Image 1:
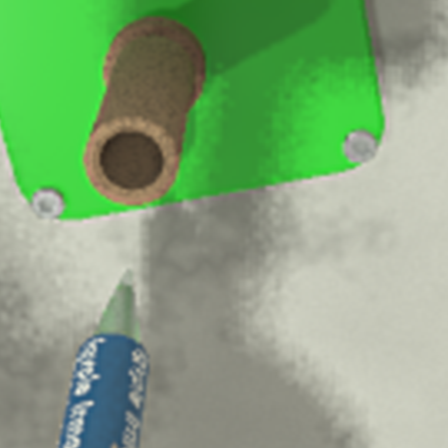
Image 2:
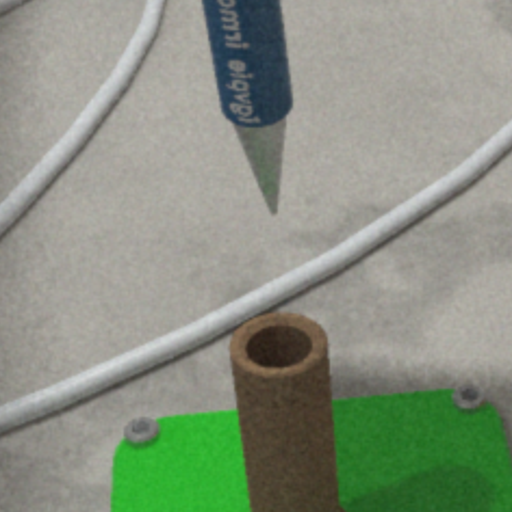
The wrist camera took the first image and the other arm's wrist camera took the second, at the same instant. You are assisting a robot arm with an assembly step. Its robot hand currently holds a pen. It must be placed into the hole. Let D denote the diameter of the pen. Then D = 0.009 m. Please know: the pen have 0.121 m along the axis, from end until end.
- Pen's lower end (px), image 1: (128, 271)
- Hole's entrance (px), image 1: (131, 162)
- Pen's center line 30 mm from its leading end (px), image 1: (102, 421)
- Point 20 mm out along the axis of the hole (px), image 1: (117, 216)
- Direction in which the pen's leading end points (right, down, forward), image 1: [0.02, -0.54, 0.84]
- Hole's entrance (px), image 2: (278, 341)
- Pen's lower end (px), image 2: (273, 212)
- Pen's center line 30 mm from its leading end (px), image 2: (246, 33)
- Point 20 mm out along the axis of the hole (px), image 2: (267, 234)
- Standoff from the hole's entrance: 27 mm
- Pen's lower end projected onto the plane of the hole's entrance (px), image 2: (288, 363)
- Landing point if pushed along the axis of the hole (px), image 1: (146, 191)
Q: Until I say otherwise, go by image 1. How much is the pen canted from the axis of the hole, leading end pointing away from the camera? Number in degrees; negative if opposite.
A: -9
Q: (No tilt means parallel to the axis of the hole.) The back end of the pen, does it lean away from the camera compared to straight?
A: Yes
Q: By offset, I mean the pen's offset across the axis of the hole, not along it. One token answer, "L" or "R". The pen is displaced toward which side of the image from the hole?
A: R
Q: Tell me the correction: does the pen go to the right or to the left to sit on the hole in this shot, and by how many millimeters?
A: To the left, 3 millimeters
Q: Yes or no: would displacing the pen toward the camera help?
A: Yes
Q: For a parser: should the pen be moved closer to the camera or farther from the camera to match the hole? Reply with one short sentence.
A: It should be moved closer to the camera.
